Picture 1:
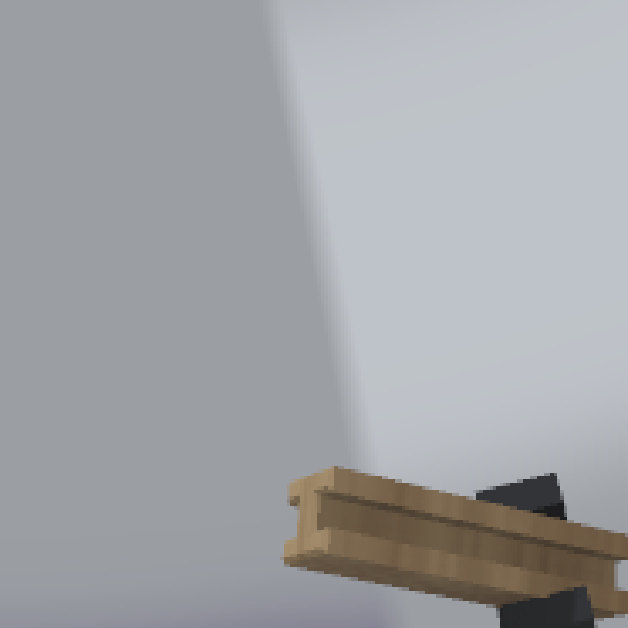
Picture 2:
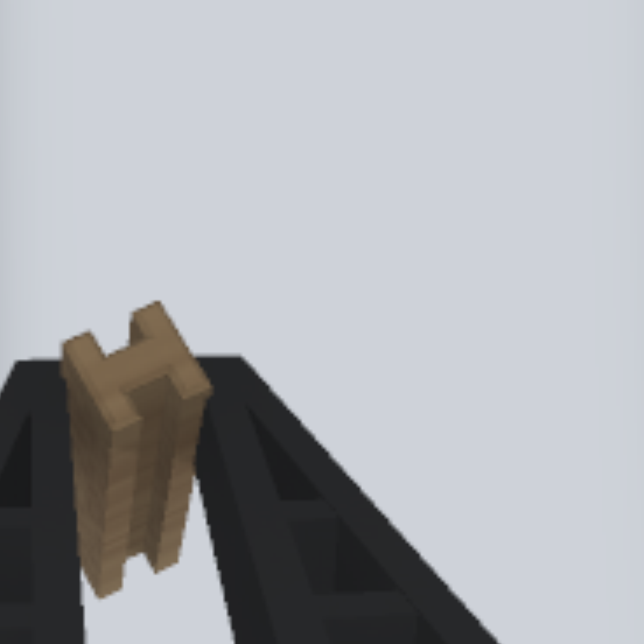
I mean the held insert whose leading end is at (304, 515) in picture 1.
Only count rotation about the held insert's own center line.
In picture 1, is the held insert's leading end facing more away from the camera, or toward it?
Toward

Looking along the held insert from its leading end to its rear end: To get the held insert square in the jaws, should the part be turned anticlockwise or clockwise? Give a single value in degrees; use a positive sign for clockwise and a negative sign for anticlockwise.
-25
